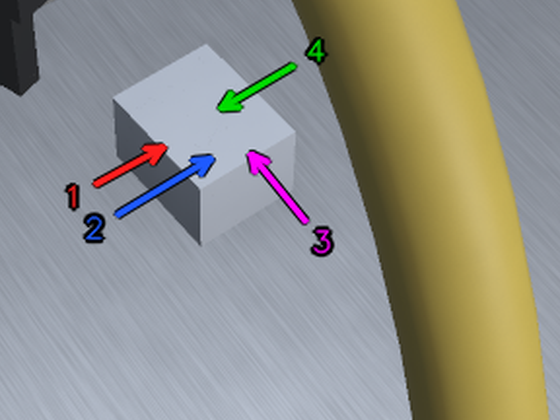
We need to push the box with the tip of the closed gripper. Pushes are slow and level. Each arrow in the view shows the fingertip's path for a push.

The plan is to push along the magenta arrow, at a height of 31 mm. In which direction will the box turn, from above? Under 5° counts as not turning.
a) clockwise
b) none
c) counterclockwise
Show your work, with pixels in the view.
The push goes from [305, 220] to [251, 154].
In the view, it goes mostly up.
The center of mass is at [203, 144]. Projected to the push's height, it's at [203, 136].
The push's line passes right of the center of mass.
Pushing up, right of the center of mass, turns it counterclockwise.
Answer: c
